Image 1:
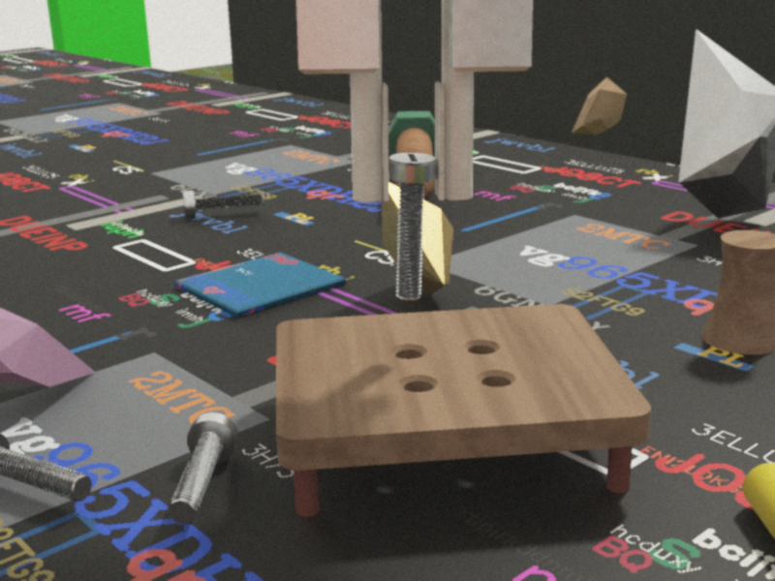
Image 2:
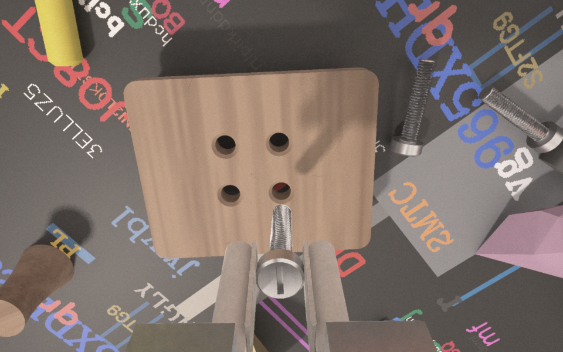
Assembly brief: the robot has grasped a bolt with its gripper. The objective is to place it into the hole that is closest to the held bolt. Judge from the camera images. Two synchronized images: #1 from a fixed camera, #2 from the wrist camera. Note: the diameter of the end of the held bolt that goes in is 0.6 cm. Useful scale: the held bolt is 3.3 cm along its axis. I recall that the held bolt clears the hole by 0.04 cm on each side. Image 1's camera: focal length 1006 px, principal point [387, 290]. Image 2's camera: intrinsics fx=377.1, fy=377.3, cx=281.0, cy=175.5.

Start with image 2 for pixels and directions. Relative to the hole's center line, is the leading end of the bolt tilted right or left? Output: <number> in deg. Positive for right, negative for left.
2
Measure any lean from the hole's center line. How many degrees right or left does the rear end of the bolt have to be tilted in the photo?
2° right.
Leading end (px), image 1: [408, 296]
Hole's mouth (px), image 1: [408, 351]
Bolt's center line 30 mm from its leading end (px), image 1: [412, 172]
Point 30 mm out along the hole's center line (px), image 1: [406, 232]
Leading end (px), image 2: [282, 212]
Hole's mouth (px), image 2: [281, 192]
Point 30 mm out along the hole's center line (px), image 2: [284, 238]
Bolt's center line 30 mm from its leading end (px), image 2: [280, 271]
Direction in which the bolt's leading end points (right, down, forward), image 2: [0.02, -0.38, 0.92]
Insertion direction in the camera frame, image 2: [-0.03, -0.38, 0.93]
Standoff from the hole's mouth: 14.2 mm
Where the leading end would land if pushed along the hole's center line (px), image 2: [281, 193]
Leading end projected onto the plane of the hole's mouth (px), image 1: [409, 350]
